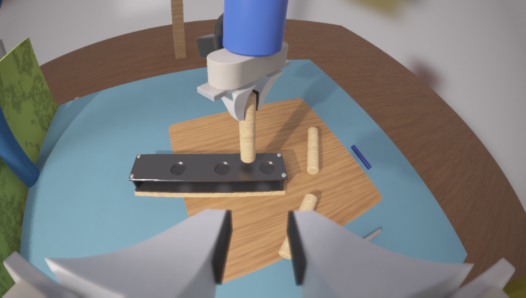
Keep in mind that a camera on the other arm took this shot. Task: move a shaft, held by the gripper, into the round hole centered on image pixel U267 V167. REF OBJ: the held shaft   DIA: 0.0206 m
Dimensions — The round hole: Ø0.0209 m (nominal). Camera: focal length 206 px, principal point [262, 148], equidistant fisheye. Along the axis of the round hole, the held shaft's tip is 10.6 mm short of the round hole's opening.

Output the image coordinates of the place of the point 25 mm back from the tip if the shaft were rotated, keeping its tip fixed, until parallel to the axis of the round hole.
[249, 146]
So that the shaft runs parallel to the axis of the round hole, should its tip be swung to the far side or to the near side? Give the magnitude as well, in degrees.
2.9° to the far side
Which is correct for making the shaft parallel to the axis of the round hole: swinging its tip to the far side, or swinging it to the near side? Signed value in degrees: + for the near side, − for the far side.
-2.9
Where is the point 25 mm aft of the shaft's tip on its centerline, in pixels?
[247, 145]
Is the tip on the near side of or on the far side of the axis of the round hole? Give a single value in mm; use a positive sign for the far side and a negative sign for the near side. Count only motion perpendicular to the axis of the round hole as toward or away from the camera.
+2.4
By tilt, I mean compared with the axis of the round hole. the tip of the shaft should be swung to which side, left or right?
left
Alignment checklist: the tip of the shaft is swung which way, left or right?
right
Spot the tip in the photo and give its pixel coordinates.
[248, 158]
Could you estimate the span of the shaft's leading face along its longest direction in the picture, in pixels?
12
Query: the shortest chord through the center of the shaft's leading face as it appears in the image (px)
8
